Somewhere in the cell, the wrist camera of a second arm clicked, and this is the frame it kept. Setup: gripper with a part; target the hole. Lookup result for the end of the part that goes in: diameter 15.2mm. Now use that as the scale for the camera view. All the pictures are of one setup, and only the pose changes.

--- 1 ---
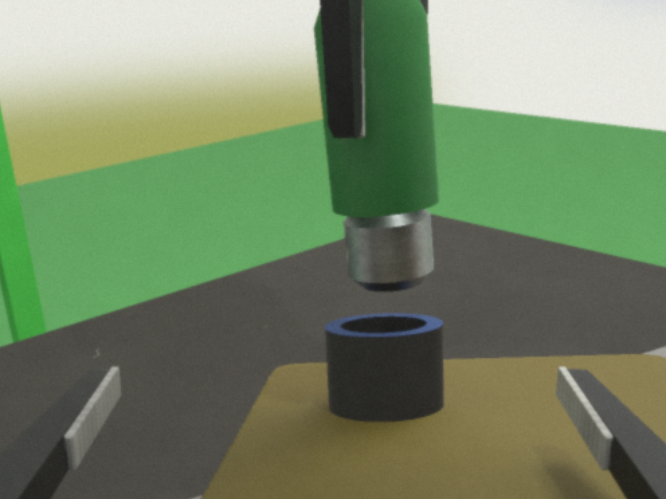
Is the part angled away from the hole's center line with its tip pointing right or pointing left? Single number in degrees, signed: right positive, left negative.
3
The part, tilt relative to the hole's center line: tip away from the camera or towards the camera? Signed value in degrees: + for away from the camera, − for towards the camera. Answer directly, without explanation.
7
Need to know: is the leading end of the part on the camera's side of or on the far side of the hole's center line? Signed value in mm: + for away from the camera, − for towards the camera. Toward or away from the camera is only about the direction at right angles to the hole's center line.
2
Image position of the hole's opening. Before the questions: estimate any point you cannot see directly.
[383, 324]
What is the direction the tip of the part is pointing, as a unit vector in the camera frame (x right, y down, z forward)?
[0.10, 0.92, 0.38]

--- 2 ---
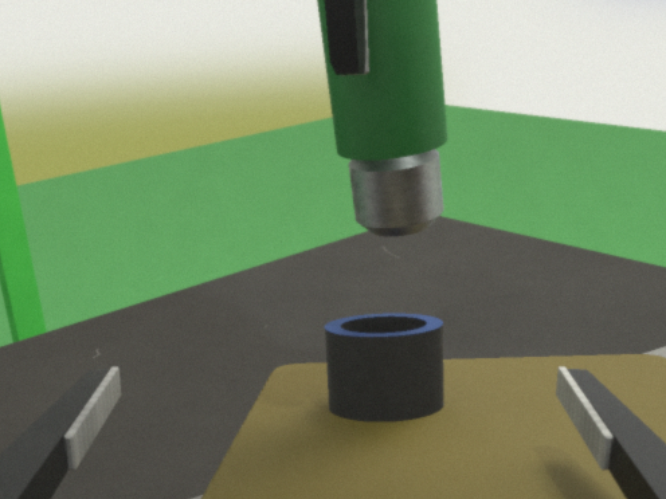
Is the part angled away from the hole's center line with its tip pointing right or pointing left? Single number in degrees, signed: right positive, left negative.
4
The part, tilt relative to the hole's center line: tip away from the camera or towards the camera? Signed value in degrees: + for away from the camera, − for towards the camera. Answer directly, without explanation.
12
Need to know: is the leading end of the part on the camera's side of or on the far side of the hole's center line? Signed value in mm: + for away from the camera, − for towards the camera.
-1
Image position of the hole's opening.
[383, 324]
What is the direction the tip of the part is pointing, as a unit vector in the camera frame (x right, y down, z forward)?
[0.13, 0.88, 0.46]

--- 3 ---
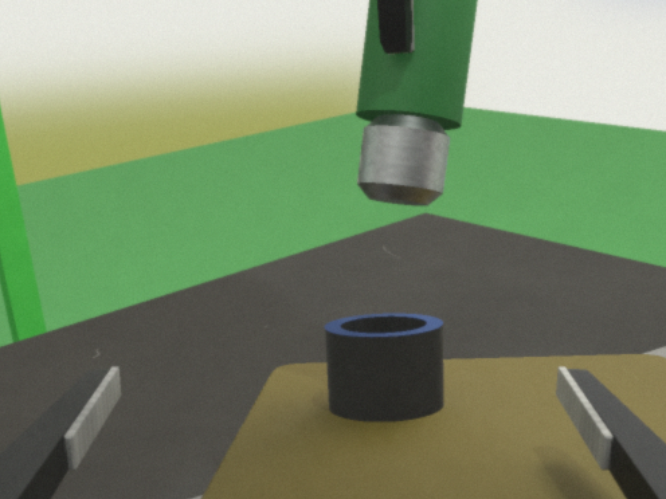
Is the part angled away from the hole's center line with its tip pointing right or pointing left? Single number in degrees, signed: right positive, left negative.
-9
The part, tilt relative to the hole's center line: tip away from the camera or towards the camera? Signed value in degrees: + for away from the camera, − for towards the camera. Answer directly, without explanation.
-8
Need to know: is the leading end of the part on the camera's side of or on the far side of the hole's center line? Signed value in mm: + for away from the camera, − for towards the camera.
3
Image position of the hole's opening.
[383, 324]
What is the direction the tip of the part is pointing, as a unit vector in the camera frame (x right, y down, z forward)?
[-0.12, 0.98, 0.13]

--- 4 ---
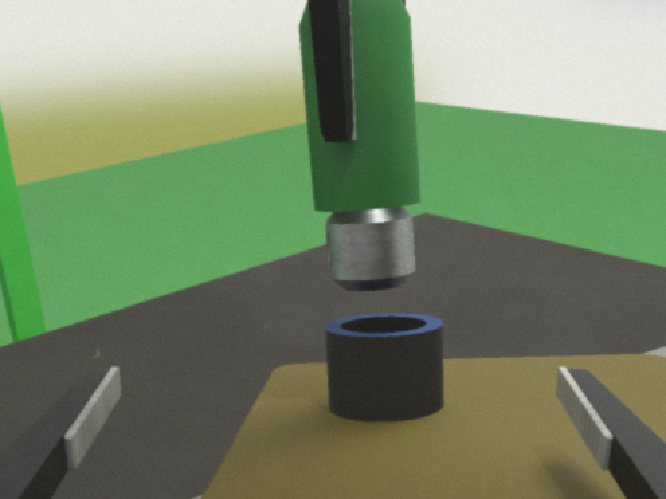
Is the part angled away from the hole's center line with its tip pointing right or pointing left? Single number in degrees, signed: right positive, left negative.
2
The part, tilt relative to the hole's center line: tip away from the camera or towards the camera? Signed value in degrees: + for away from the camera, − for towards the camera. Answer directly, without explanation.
0
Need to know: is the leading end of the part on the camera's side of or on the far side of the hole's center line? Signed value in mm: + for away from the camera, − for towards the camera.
0
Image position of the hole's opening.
[383, 324]
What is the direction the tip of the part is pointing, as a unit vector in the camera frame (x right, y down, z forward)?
[0.08, 0.96, 0.28]

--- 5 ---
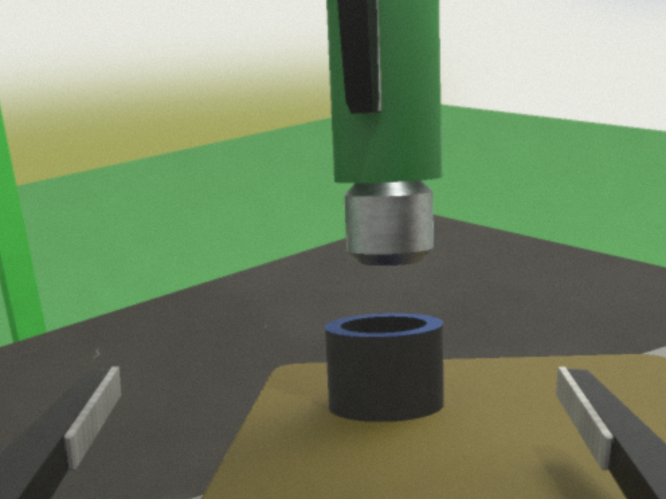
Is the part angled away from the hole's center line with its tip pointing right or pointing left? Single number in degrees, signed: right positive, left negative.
0
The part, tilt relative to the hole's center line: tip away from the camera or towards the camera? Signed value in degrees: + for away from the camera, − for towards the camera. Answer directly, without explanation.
0
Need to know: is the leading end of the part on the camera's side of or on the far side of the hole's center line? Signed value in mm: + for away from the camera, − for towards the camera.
-1
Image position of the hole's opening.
[383, 324]
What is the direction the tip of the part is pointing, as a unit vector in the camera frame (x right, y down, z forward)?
[0.04, 0.96, 0.27]

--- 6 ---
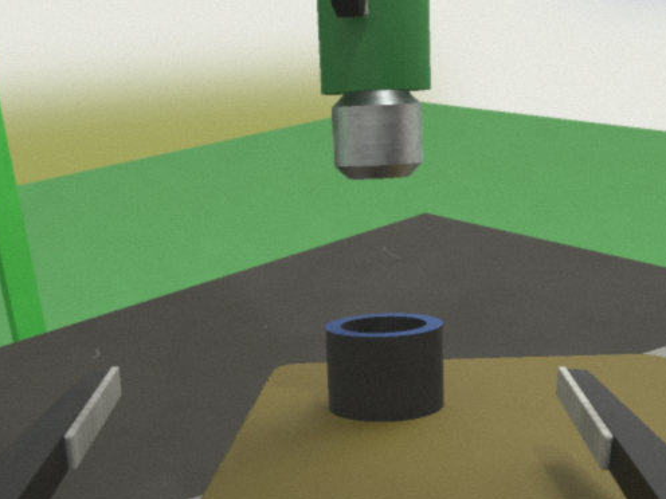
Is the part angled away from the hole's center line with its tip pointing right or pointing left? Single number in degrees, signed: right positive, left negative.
0
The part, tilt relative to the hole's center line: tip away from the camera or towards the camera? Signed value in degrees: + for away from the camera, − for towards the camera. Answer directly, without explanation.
0
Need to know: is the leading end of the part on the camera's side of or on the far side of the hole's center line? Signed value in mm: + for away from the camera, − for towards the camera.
0
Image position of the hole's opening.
[383, 324]
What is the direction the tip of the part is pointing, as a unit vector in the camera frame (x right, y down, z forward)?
[0.04, 0.96, 0.27]

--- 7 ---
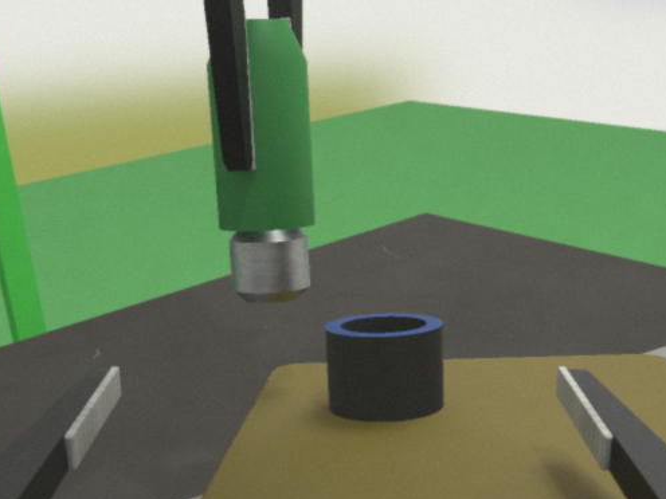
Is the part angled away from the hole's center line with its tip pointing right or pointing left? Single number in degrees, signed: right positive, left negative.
0
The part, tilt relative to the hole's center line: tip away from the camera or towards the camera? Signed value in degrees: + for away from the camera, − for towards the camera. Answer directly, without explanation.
0
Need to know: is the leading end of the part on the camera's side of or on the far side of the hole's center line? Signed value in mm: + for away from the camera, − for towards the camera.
18
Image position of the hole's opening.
[383, 324]
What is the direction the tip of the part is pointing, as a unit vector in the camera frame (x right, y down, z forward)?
[0.04, 0.96, 0.27]

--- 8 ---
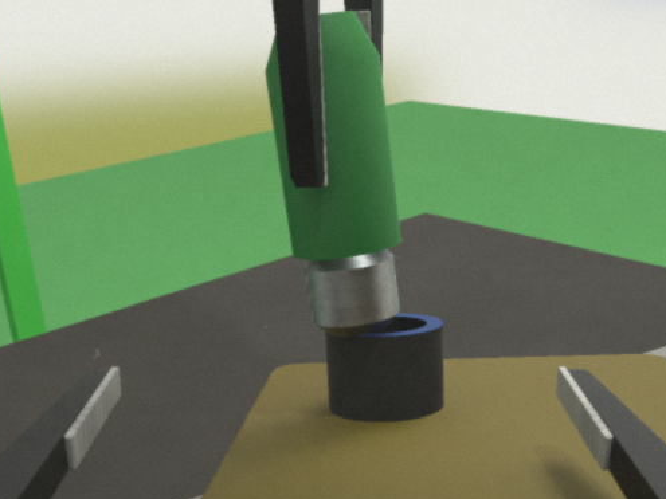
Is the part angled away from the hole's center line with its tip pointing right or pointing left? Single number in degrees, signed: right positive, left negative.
5
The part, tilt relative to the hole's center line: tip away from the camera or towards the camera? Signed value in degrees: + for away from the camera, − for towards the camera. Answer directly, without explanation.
3
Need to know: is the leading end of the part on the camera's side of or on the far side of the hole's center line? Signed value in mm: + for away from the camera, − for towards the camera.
-5
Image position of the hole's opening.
[383, 324]
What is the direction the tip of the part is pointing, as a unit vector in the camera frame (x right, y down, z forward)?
[0.14, 0.94, 0.32]
